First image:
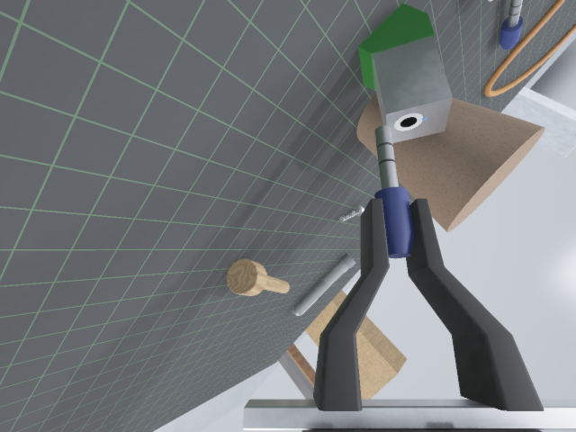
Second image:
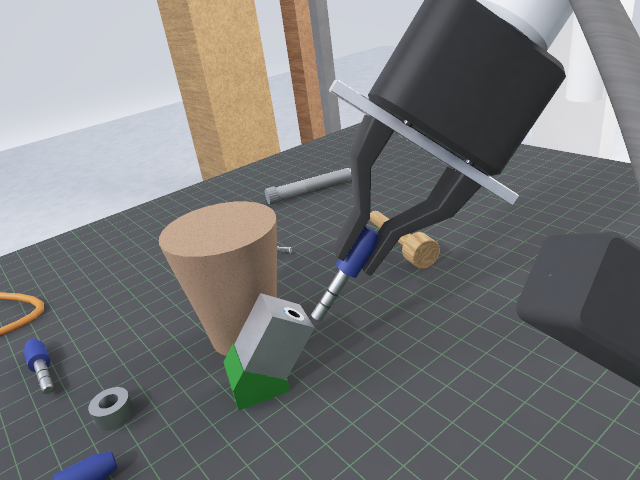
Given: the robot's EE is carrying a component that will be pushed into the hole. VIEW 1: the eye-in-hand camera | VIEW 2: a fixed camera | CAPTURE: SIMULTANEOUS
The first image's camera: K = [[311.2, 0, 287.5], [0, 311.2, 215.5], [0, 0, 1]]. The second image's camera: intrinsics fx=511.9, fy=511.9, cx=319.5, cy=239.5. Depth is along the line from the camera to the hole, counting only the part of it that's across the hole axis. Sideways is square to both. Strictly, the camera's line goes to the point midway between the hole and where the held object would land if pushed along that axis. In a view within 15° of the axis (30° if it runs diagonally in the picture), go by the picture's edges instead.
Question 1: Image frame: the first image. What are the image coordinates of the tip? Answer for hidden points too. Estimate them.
(382, 128)
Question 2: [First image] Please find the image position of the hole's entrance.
(408, 122)
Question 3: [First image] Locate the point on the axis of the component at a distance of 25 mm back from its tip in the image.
(389, 182)
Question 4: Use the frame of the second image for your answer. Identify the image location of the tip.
(315, 318)
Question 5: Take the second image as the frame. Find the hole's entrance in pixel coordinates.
(294, 313)
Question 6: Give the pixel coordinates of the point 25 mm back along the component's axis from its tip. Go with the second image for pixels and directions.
(340, 278)
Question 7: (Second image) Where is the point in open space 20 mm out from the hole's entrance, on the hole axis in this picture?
(311, 280)
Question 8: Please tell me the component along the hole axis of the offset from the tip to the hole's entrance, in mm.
2.0 mm
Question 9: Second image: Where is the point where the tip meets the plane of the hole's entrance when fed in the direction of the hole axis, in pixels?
(313, 322)
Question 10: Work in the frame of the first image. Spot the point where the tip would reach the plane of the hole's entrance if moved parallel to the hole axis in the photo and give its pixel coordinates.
(381, 124)
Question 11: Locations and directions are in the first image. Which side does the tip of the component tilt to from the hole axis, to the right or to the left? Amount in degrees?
Right, 4°
